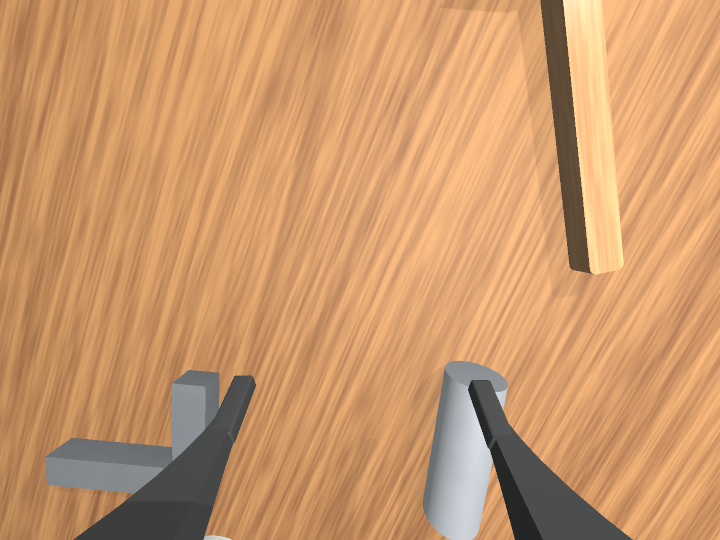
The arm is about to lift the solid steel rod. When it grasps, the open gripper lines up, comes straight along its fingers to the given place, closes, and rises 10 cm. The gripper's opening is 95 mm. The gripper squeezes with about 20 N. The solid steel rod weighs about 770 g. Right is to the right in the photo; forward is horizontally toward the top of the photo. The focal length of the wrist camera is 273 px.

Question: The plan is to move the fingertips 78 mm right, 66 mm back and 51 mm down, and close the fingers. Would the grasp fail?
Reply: No.

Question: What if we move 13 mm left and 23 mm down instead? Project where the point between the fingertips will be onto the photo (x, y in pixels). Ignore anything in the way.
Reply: (336, 358)

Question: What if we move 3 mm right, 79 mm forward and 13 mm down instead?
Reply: (369, 202)

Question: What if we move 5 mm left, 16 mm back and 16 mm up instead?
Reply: (348, 441)
